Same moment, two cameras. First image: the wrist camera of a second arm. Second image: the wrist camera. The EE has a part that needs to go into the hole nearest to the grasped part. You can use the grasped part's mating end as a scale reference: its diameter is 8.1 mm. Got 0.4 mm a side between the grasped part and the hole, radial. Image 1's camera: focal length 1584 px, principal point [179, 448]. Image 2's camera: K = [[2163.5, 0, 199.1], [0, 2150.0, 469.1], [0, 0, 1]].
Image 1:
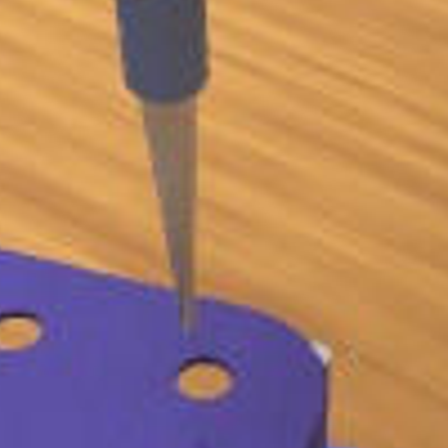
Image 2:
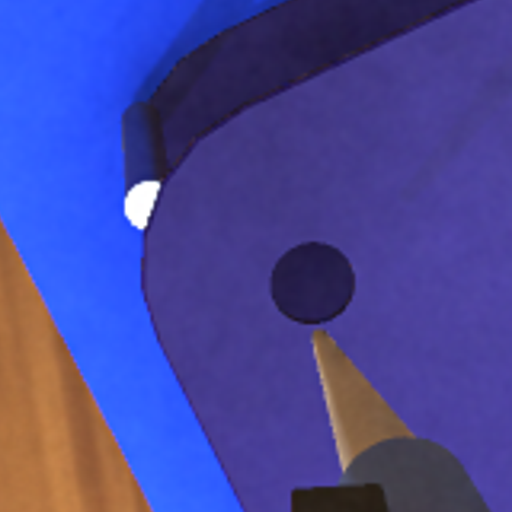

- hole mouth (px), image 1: [203, 377]
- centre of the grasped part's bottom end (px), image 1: [188, 328]
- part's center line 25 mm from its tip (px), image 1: [178, 207]
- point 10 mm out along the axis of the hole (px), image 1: [202, 332]
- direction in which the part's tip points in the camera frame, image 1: [0.06, 0.62, 0.79]
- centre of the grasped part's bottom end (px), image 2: [319, 336]
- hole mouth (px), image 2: [312, 283]
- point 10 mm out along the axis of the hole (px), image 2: [322, 309]
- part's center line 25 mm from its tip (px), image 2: [357, 412]
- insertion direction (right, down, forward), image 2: [-0.05, -0.34, 0.94]
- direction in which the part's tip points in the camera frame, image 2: [-0.09, -0.33, 0.94]
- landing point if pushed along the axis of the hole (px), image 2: [311, 312]
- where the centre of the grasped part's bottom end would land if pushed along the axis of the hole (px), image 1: [190, 367]
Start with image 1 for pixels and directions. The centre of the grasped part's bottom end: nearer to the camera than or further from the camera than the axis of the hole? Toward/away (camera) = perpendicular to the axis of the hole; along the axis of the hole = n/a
further
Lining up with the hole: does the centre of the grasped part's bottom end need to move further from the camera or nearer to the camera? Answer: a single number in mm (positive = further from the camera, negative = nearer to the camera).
-2.4
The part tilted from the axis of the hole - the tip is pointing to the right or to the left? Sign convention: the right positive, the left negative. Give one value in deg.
1
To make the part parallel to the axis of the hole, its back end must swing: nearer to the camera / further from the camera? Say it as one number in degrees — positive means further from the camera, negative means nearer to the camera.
2
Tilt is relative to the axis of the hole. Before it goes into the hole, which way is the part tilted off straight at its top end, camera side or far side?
Camera side
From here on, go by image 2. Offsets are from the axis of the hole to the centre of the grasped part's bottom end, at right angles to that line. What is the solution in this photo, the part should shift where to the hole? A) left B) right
B
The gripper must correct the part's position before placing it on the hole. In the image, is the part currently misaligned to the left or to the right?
To the left
